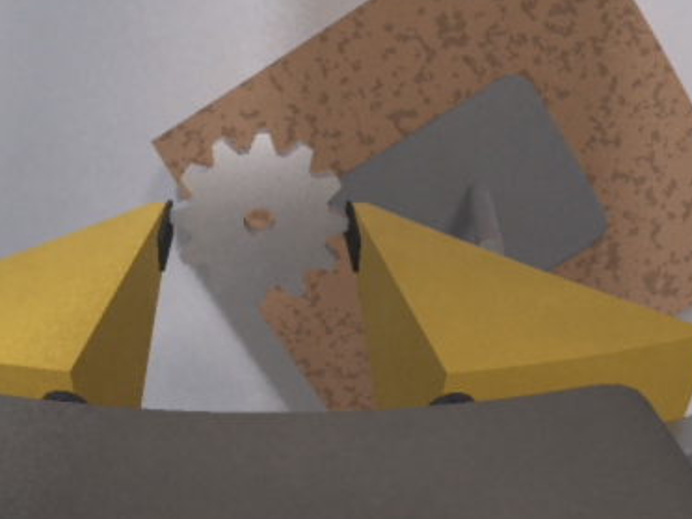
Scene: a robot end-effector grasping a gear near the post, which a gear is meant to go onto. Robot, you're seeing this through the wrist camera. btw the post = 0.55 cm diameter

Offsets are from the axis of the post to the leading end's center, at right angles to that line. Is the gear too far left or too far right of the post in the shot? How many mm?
Left, 46 mm

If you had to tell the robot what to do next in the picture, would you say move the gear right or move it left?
I'd say move it right.

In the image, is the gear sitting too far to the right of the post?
No

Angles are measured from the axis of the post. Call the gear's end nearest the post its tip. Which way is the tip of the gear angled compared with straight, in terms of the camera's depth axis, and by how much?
Away from the camera, 7°

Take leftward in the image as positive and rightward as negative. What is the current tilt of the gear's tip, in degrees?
13°

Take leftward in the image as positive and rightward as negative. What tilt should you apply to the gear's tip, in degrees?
-13°

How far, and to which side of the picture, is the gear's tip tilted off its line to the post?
13° to the left
